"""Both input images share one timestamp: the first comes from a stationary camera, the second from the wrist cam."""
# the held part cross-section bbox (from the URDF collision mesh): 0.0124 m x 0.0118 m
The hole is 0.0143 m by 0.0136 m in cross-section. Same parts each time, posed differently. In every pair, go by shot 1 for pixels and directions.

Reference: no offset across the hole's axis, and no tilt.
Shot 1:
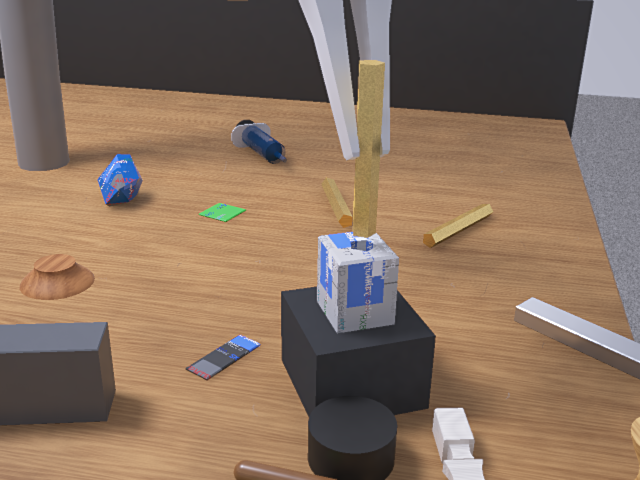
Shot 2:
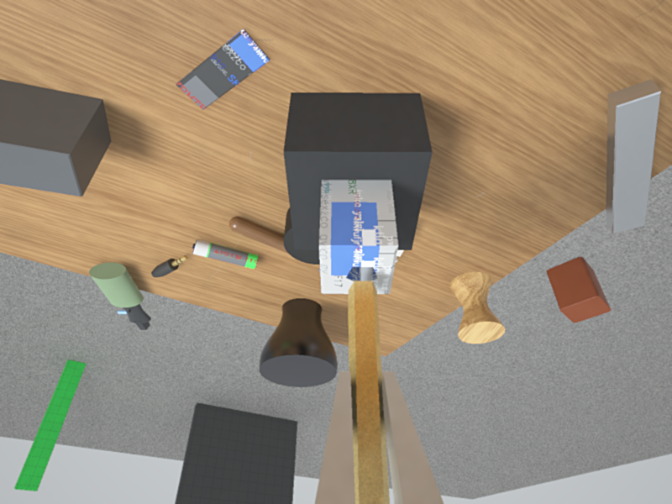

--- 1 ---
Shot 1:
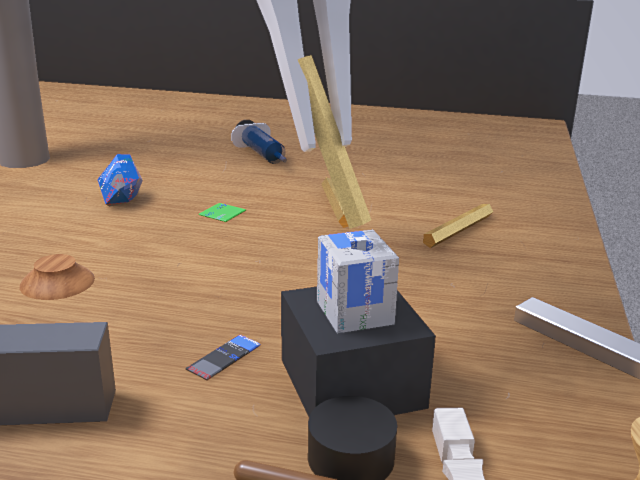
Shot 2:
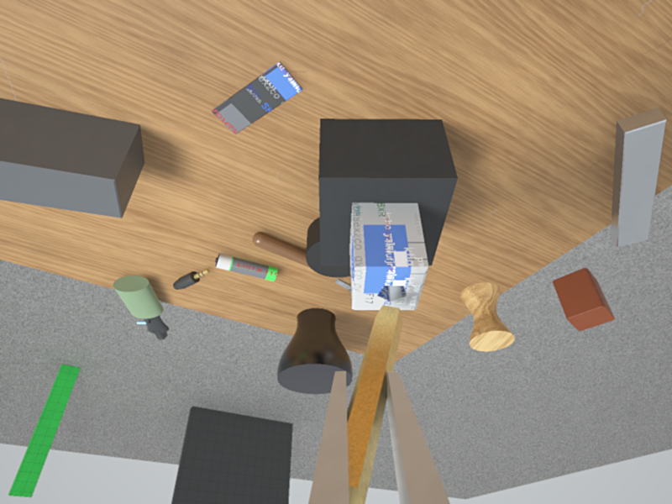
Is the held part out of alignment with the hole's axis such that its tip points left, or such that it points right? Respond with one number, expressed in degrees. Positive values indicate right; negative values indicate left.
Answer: 23
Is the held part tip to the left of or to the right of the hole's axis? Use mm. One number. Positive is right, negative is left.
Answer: -2.1
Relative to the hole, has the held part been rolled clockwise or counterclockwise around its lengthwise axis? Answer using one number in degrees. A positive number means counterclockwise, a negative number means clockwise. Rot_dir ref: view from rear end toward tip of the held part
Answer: 1

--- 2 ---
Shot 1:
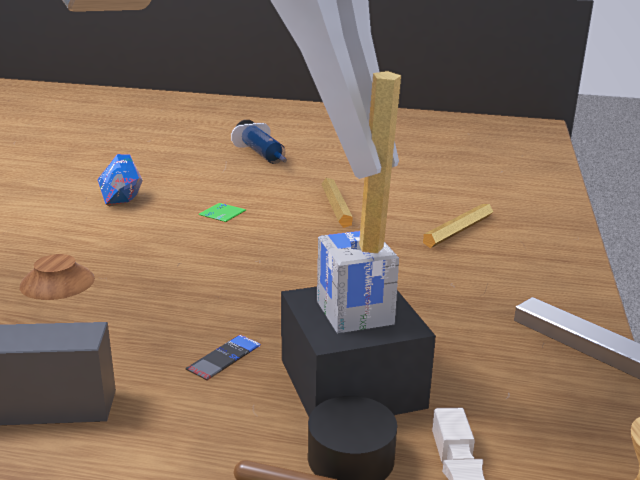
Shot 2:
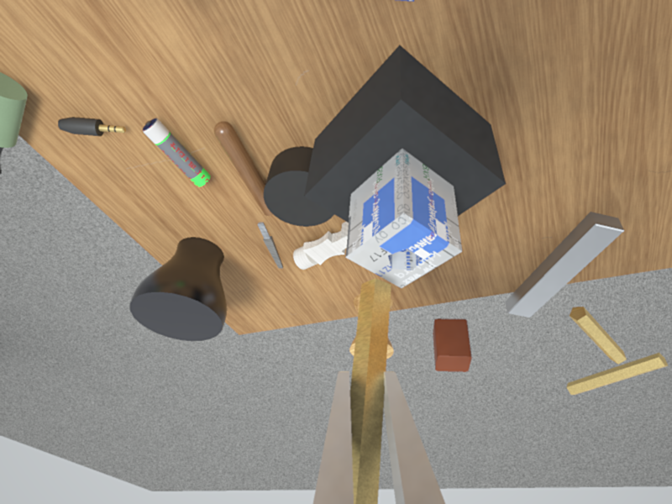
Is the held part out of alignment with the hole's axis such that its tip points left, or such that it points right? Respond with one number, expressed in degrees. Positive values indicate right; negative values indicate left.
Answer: -2
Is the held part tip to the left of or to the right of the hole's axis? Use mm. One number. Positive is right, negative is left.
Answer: 4.3
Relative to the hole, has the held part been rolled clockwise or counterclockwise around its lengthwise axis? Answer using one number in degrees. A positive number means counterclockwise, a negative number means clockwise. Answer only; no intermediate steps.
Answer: 10
